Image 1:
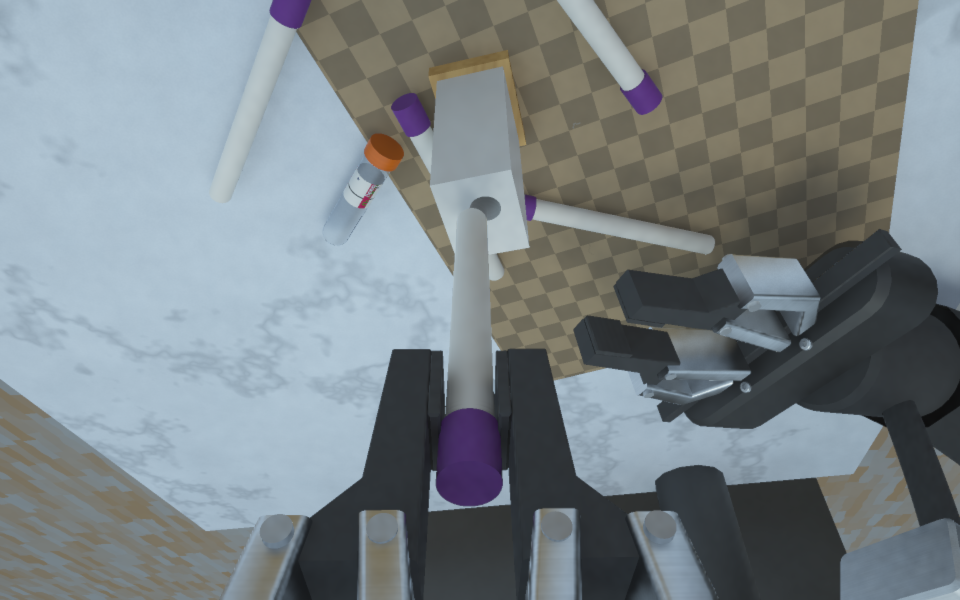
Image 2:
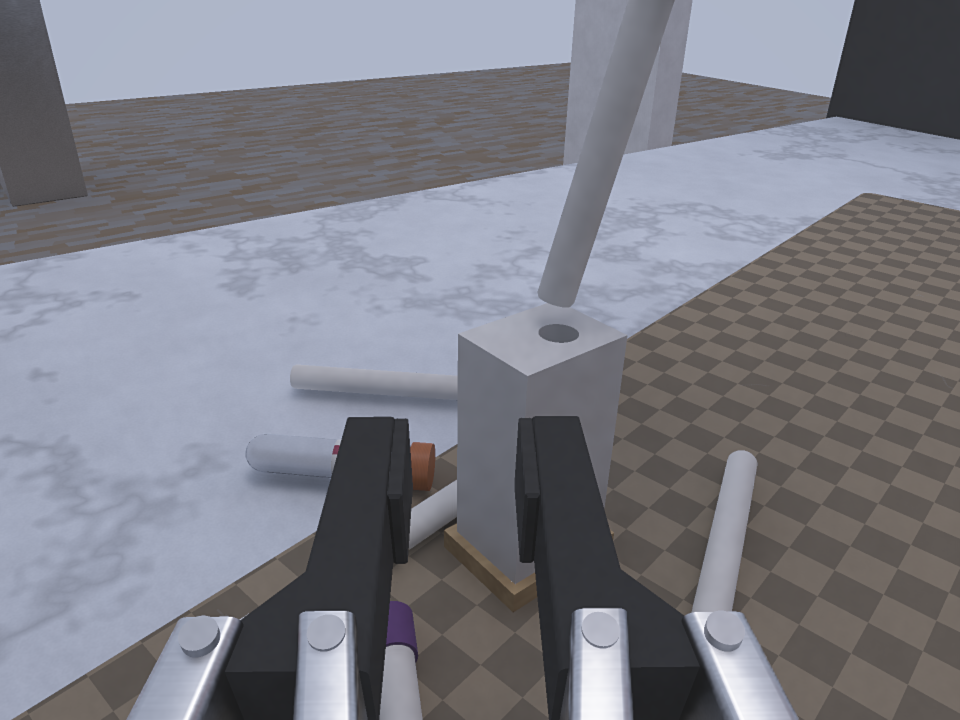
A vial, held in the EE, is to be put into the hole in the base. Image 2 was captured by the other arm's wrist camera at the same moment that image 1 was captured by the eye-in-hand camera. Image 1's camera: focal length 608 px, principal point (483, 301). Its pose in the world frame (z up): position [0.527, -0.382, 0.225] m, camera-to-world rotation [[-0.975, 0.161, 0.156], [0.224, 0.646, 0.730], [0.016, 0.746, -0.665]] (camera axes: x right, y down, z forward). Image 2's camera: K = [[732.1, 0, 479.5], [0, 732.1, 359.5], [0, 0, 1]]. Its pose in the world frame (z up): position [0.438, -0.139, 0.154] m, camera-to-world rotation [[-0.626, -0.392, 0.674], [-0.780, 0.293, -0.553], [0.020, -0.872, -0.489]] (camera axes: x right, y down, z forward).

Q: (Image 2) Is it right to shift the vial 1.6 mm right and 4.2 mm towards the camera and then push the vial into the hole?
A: No. Swing the vial's tail end 13° left and 9° towards the camera, pivoting on its tip. Then make that move, and slide it straight in.
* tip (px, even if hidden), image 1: (471, 220)
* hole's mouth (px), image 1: (485, 208)
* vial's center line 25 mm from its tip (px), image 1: (471, 258)
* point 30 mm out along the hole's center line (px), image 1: (487, 275)
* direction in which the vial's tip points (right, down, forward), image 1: [-0.01, -0.54, 0.84]
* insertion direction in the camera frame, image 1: [-0.02, -0.75, 0.67]
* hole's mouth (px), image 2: (558, 333)
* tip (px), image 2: (554, 300)
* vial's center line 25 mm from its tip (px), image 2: (585, 203)
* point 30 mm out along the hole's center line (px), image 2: (568, 216)
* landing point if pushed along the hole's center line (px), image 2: (552, 325)
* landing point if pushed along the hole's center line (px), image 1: (471, 206)
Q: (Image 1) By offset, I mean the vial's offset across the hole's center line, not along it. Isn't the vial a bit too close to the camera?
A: Yes
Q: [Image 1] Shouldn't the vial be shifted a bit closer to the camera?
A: No
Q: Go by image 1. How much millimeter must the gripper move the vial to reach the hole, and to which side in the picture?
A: 4.4 mm to the right
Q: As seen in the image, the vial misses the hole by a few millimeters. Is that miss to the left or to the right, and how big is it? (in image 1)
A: To the left, 4.4 mm
